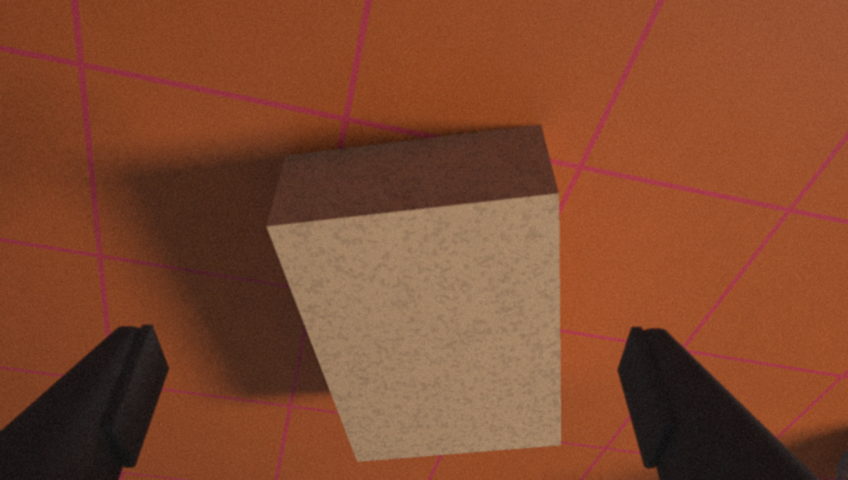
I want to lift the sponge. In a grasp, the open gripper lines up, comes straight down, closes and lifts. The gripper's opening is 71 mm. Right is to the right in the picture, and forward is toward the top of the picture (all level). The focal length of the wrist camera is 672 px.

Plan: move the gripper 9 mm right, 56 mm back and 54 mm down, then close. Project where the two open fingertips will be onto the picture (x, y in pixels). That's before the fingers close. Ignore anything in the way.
[306, 324] and [569, 325]

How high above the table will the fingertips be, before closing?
16 mm

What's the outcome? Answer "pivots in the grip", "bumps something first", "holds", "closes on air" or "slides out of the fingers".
holds

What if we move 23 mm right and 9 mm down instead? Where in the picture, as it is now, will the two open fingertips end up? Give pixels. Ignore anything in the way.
[316, 301] and [747, 303]

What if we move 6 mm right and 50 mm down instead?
[261, 160] and [599, 162]

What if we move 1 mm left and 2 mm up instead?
[151, 355] and [618, 357]

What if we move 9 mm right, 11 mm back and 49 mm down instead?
[279, 203] and [601, 205]
